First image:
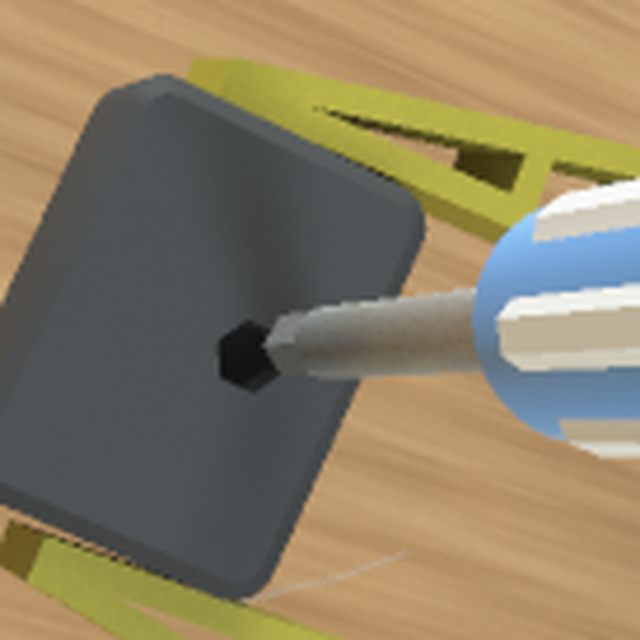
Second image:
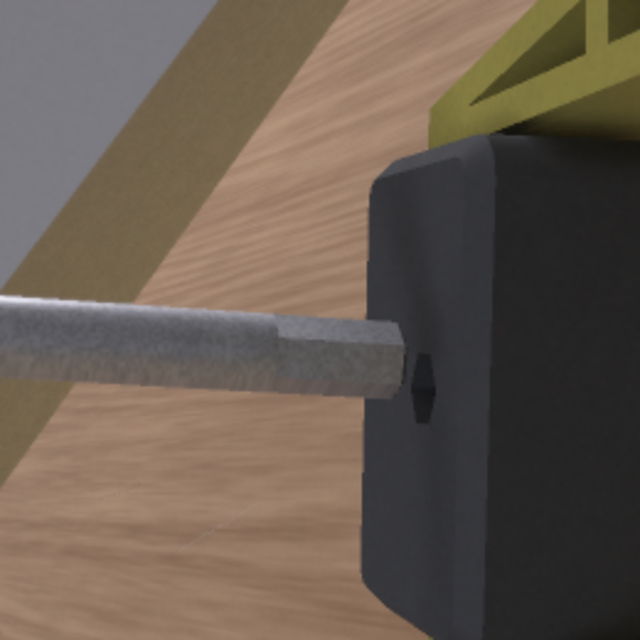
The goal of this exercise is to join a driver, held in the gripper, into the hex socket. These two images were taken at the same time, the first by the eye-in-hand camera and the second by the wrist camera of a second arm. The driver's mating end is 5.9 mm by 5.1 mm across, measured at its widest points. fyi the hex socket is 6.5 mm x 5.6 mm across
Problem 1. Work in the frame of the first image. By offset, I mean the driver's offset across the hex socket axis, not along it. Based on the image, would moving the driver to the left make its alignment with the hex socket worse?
No
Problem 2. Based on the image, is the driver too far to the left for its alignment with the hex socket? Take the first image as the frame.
No
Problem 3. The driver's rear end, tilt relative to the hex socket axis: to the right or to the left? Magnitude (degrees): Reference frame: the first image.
1 deg right
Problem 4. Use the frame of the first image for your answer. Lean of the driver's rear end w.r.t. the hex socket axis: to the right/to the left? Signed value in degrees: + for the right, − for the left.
1
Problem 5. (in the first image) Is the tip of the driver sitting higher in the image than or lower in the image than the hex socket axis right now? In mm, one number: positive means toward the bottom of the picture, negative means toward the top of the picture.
-1.0
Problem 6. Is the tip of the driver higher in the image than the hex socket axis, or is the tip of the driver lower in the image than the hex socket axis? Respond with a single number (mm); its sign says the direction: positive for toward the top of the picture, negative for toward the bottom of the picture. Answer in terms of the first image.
1.0
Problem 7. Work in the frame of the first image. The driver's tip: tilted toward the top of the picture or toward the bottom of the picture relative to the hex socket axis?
Down
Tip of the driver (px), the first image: [296, 345]
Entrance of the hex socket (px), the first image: [250, 356]
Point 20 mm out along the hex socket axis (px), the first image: [310, 362]
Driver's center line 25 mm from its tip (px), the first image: [383, 338]
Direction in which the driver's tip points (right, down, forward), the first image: [-0.35, 0.03, 0.93]
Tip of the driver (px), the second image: [398, 361]
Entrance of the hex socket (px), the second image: [423, 389]
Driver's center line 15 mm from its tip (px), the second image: [203, 349]
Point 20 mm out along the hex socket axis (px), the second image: [168, 387]
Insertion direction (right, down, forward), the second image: [0.98, 0.01, 0.19]
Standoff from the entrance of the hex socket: 2.8 mm
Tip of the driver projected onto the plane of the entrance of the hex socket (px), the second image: [434, 361]
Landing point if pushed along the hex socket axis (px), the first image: [288, 344]
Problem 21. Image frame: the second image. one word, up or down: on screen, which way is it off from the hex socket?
up
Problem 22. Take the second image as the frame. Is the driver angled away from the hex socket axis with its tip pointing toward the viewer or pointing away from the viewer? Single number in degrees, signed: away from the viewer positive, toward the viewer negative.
0
